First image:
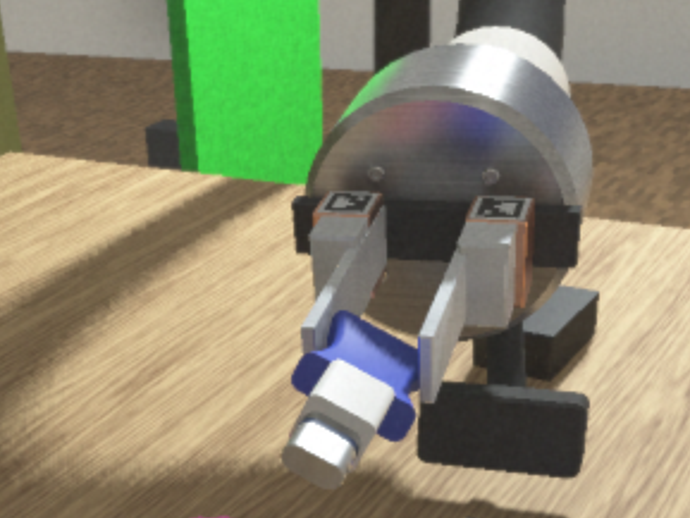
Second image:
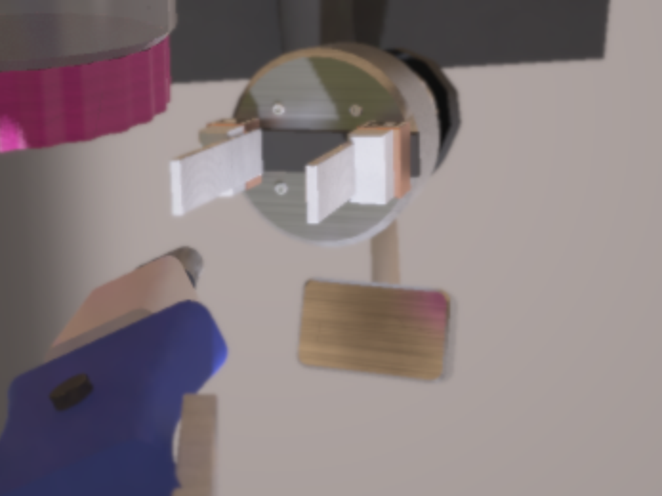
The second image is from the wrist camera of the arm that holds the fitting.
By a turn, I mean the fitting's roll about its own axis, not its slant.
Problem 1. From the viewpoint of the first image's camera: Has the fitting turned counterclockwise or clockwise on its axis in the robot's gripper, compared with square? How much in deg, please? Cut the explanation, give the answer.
26 deg clockwise

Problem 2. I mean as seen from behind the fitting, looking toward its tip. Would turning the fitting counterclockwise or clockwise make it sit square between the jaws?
Clockwise

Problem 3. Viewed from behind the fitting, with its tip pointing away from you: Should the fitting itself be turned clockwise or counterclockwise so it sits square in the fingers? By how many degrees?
26 deg clockwise
